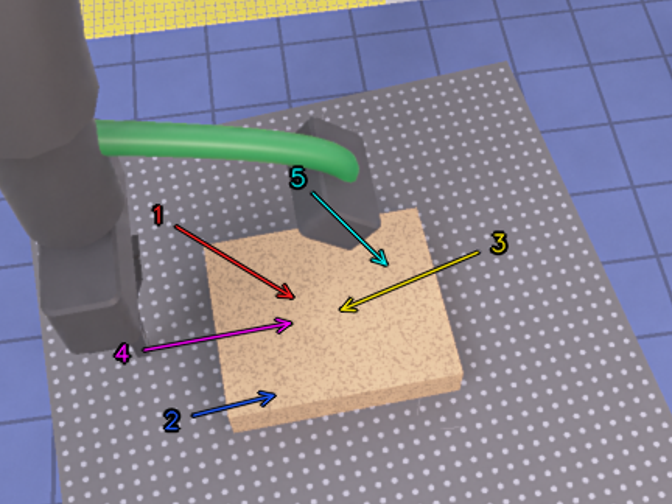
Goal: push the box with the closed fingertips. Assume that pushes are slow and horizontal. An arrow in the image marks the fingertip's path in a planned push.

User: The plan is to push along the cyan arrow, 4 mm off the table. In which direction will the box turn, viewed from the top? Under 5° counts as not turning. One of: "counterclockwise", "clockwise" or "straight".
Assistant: clockwise
